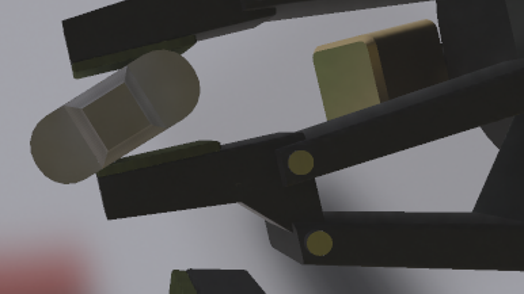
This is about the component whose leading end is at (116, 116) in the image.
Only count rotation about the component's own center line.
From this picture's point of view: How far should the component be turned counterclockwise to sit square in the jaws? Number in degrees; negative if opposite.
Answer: -19
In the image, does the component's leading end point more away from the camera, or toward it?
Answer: toward
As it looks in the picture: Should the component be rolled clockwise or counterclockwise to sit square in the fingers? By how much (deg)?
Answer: clockwise, 19°
